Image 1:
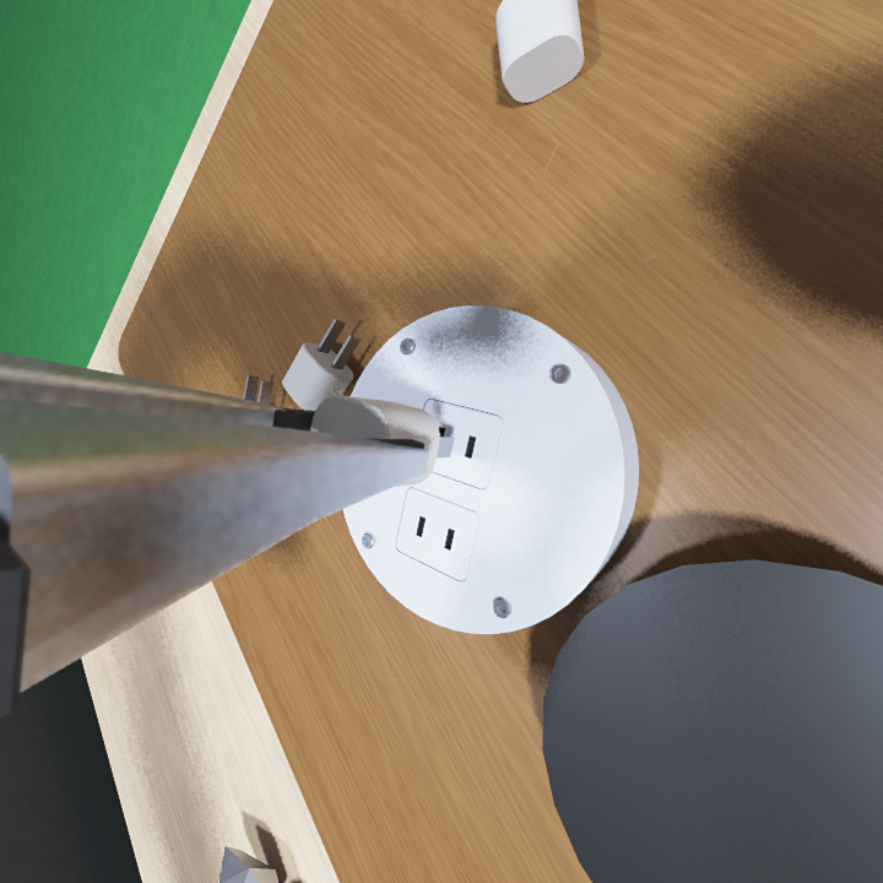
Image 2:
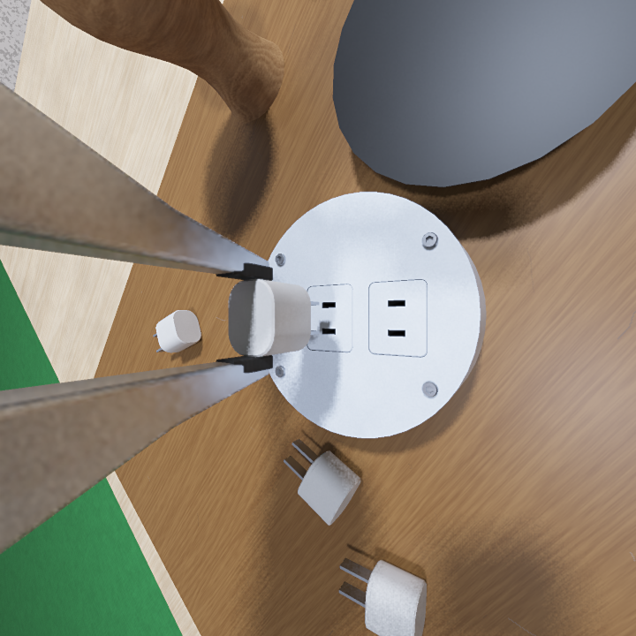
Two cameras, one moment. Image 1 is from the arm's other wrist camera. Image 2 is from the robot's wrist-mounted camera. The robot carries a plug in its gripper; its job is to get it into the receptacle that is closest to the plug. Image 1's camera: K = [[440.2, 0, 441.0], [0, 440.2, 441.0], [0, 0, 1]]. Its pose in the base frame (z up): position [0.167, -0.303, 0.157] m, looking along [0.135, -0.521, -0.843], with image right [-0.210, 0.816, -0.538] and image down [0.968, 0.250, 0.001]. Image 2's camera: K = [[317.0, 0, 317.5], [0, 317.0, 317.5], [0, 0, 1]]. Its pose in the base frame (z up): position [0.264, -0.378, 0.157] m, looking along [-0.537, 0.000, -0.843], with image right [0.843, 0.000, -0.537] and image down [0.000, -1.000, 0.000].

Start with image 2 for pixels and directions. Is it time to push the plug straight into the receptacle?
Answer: Yes. It's lined up and straight, so push it straight in.
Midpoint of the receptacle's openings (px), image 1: (454, 442)
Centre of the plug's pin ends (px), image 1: (435, 442)
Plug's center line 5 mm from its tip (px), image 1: (426, 442)
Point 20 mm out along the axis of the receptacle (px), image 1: (421, 442)
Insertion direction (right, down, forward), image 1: [0.54, 0.00, 0.84]
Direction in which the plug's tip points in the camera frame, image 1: [0.54, 0.00, 0.84]
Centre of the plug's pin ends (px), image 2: (313, 318)
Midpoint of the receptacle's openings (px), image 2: (328, 318)
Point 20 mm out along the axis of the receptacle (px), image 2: (305, 318)
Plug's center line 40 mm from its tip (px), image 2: (249, 318)
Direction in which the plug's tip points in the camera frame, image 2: [0.54, 0.00, 0.84]
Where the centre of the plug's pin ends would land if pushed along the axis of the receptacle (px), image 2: (328, 318)
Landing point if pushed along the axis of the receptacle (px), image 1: (455, 442)
